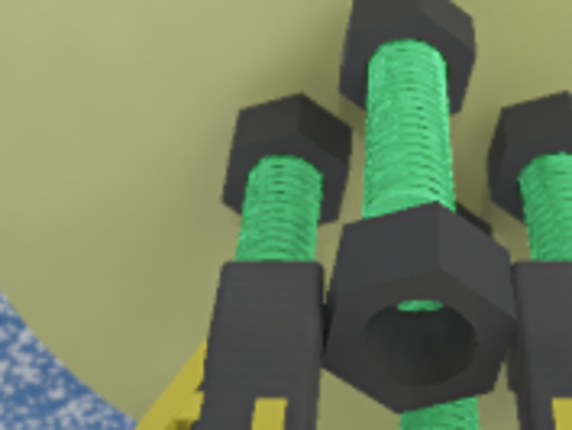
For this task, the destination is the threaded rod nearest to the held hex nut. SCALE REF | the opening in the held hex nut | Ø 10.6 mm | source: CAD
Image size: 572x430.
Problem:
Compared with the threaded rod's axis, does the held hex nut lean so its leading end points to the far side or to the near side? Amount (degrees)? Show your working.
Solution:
If it were straight, the held hex nut would be seen about 46° from end-on
It's seen about 46° from end-on
Its tail end leans 46 - 46 = 0°
Final answer: 0°
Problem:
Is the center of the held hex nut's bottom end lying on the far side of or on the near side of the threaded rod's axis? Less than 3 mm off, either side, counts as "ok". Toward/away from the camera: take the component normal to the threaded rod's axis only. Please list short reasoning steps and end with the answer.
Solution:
Leading end at (416, 270), threaded rod at (408, 228)
Gap along the axis ≈ 7.6 mm
Pushed straight on, it lands at (415, 213)
Its miss has a component of 14.7 px to the near side
Scale that way ≈ 7.44 px/mm
Offset = 14.7 / 7.44 = 2.0 mm
Final answer: ok
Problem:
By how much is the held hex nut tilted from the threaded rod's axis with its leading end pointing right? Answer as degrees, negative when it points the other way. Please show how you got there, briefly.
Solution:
Leading end at (416, 270)
10 mm back along its center line: (418, 358)
If it were straight, that would be at (418, 358)
The difference has a component of 0.0 px left
At about 11.37 px/mm, that's 0.0 / 11.37 = 0.0 mm
Its tail end leans asin(0.0 / 10) = 0° that way
Final answer: 0
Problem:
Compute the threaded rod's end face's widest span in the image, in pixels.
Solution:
92 px
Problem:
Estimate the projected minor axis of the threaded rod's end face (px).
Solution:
70 px
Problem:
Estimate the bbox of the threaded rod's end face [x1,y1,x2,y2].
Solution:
[362, 192, 454, 263]
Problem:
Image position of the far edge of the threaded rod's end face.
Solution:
(409, 263)
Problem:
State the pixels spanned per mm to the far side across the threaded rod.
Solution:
7.4
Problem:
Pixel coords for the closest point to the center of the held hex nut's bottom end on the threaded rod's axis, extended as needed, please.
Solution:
(409, 286)
